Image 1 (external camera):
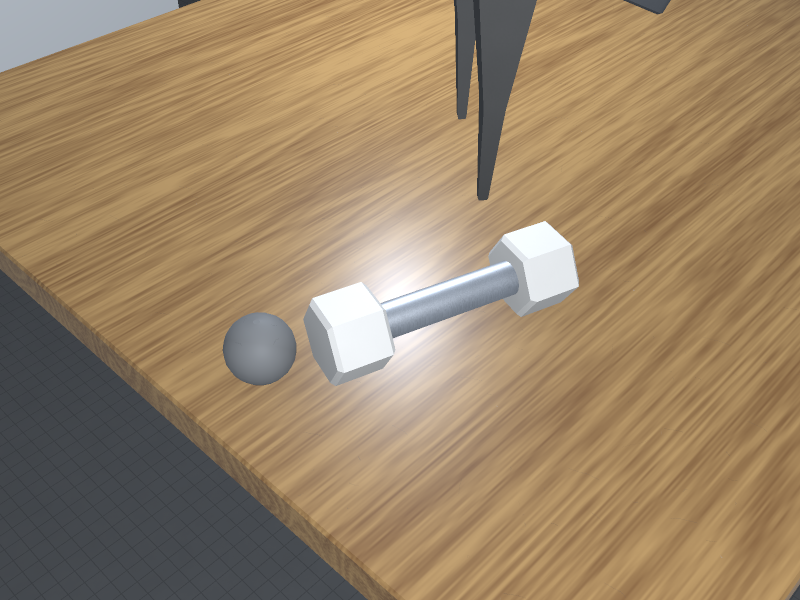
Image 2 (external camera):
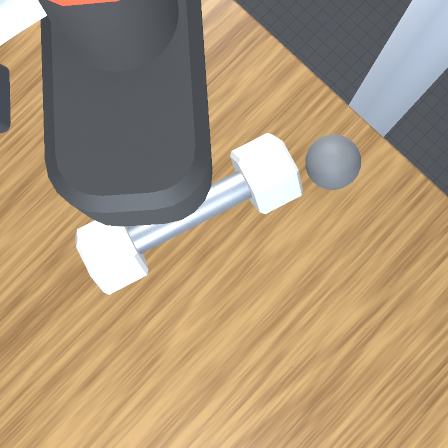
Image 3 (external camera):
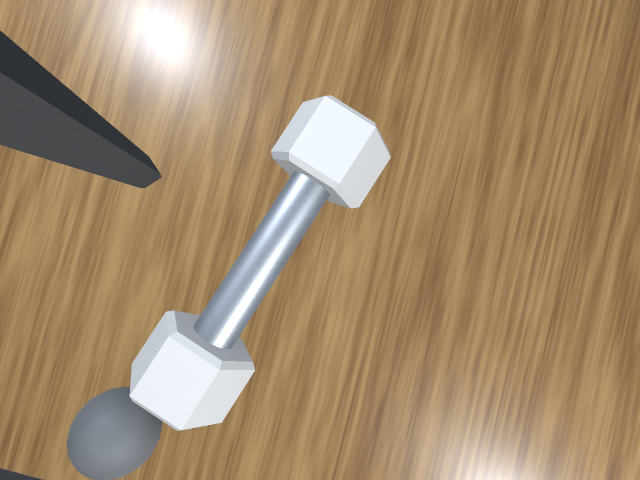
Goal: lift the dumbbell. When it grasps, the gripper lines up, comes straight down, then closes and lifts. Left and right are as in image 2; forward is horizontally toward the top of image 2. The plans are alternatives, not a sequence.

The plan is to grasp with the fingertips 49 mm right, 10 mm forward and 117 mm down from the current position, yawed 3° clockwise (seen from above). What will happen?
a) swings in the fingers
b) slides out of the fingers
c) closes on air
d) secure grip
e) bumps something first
b

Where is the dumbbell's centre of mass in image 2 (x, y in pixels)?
(189, 212)

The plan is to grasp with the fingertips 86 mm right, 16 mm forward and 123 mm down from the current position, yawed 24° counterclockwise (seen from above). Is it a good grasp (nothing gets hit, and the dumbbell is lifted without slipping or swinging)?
No.
